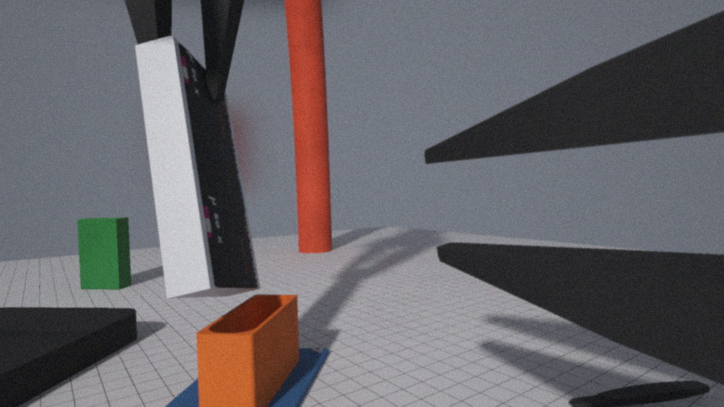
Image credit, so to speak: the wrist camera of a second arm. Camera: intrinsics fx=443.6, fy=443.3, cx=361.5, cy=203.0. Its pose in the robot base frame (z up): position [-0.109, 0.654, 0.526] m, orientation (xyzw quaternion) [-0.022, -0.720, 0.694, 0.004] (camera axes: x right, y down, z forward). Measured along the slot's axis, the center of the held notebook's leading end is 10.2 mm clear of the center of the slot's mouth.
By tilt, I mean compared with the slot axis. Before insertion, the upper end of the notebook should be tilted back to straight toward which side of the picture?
Right
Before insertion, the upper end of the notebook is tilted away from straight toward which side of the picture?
Left
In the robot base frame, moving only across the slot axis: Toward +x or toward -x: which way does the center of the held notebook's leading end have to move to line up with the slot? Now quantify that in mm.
-x, 15 mm
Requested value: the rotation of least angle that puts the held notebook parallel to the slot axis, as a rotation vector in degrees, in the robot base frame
[-15, -11, 0]
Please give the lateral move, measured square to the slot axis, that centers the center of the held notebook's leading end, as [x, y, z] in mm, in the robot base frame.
[-15.0, -2.6, 0.0]
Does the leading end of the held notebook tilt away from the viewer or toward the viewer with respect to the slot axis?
toward
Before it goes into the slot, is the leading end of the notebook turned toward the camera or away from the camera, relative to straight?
toward
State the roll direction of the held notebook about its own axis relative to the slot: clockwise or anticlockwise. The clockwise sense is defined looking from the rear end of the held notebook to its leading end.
anticlockwise
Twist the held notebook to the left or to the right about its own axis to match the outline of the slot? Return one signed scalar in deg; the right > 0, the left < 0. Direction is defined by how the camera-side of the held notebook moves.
-3
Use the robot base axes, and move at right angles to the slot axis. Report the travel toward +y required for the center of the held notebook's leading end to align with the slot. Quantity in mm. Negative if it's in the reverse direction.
-3
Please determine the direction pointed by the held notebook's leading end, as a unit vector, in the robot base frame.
[-0.19, 0.25, -0.95]
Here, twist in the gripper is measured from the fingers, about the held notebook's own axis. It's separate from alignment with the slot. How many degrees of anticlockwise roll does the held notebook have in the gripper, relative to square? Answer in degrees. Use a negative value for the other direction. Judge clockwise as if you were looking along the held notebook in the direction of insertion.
-3
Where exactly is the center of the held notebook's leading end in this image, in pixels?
[220, 292]
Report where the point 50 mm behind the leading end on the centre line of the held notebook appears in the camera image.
[205, 193]
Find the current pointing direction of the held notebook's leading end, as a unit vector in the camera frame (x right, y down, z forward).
[0.22, 0.95, -0.21]
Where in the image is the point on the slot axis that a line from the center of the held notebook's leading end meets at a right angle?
[253, 290]
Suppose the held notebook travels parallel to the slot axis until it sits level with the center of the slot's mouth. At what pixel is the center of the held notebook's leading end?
[221, 313]
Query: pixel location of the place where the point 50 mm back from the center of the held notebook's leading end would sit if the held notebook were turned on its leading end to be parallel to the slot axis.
[216, 188]
